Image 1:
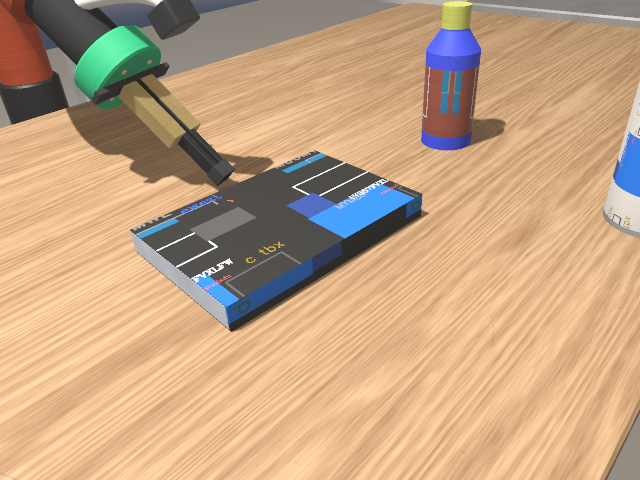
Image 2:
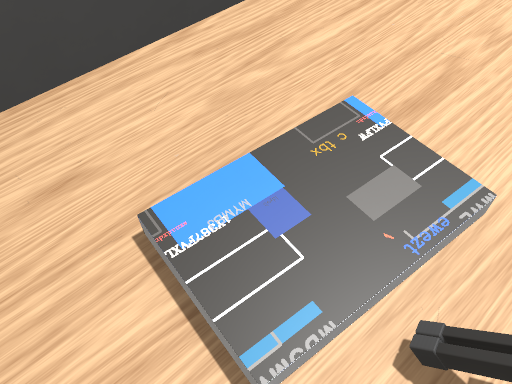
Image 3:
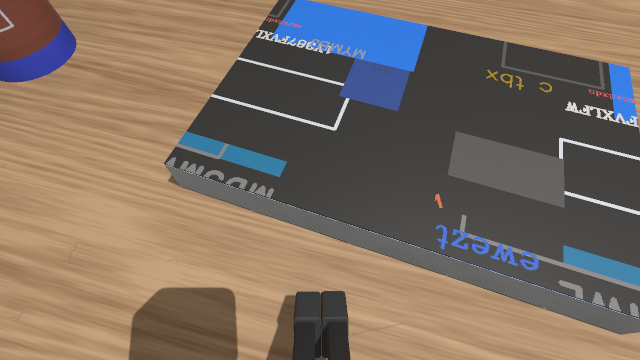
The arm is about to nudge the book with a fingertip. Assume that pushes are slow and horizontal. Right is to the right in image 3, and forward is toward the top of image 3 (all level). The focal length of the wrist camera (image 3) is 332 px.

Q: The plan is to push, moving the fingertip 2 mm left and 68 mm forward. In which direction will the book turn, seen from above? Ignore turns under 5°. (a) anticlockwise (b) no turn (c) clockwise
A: c
